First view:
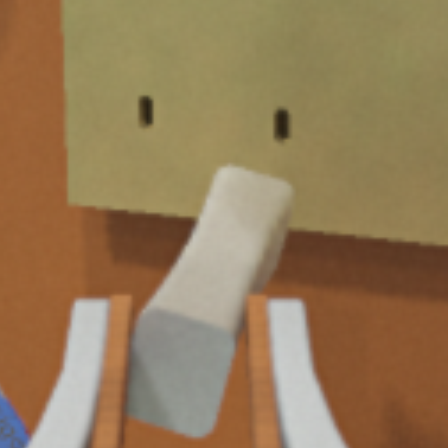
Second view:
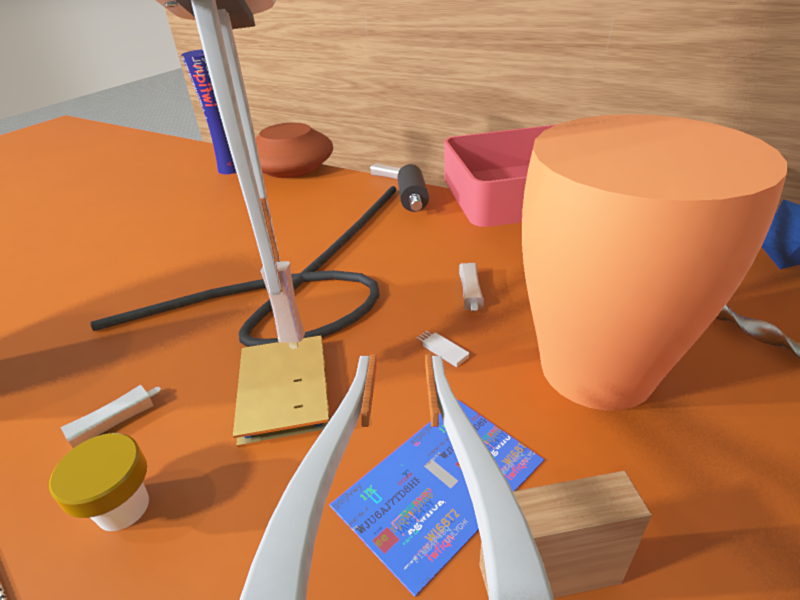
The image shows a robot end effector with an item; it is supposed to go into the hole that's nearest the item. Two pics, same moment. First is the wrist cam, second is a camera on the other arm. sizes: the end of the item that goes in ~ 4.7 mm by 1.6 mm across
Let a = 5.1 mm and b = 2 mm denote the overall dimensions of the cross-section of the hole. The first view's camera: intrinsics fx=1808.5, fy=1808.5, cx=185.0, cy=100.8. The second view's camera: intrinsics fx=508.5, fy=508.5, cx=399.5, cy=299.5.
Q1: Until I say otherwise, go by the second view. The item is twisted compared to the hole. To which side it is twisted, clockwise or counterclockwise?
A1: Clockwise
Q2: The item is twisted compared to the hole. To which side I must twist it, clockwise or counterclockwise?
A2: Counterclockwise
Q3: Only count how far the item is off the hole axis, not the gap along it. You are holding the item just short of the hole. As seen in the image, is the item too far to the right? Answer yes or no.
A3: Yes
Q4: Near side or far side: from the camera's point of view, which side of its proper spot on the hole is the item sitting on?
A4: Far side
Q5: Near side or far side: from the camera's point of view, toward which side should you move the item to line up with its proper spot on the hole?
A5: Near side
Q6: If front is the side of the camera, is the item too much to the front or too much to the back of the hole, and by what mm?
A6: Too much to the back, 1.9 mm.
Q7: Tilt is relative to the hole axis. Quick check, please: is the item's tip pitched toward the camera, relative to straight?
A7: Yes
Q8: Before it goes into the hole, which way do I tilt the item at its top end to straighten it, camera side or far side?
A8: Camera side
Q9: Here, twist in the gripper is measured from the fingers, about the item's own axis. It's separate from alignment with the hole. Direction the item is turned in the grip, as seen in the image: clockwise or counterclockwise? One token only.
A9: clockwise
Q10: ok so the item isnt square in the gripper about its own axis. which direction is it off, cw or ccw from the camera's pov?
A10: cw
